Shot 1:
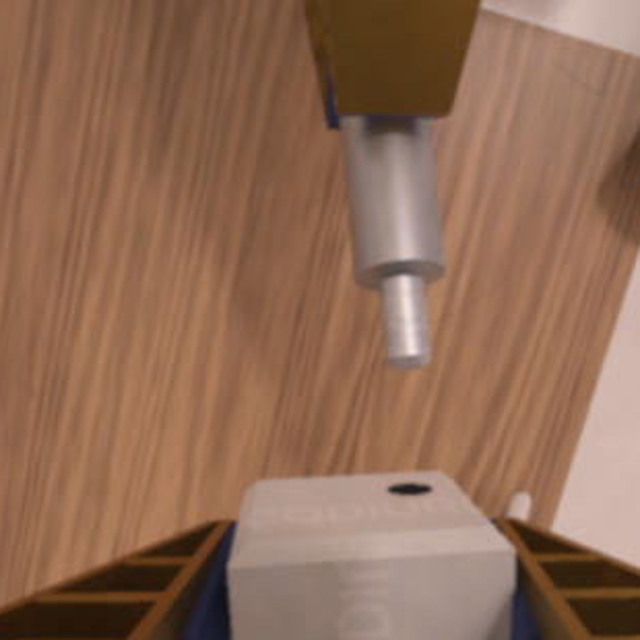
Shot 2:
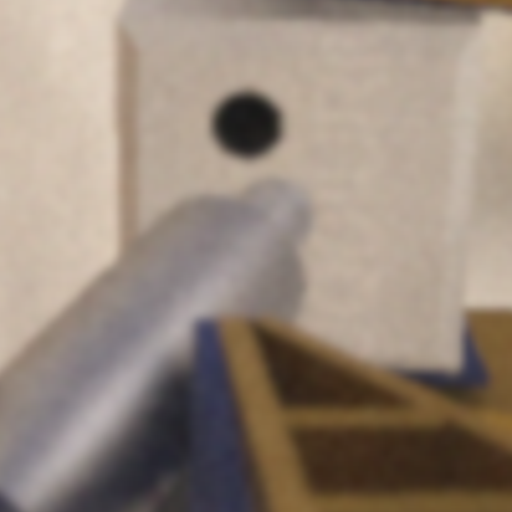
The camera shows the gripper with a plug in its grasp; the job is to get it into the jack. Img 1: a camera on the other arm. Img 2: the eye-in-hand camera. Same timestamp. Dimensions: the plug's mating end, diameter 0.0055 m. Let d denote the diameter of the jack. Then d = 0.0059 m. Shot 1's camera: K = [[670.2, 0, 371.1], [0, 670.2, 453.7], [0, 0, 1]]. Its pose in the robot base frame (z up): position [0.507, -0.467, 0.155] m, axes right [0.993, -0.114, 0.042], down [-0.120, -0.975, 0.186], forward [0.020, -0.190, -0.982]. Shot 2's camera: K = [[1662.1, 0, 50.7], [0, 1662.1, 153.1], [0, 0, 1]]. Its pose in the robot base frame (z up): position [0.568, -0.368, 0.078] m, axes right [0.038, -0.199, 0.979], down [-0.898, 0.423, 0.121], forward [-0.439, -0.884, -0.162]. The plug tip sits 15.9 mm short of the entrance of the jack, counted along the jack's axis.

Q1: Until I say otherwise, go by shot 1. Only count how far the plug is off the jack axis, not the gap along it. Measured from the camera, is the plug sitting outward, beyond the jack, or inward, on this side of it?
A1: Inward
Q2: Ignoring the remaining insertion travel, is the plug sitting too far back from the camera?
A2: No.
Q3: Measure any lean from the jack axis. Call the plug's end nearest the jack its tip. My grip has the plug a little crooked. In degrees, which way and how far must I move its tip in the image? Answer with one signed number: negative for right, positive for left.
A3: 5°
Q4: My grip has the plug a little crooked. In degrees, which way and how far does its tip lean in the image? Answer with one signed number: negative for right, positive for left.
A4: -5°
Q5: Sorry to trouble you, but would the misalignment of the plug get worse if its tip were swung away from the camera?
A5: No
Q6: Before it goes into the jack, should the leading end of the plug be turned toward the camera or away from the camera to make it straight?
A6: away
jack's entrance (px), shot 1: (409, 489)
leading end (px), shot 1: (408, 367)
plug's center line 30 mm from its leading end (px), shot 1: (385, 124)
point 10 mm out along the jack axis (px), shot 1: (408, 412)
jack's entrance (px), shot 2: (247, 125)
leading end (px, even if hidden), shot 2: (281, 208)
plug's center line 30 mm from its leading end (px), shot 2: (99, 413)
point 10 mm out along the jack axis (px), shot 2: (240, 169)
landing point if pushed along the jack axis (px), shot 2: (288, 133)
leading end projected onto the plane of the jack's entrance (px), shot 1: (409, 496)
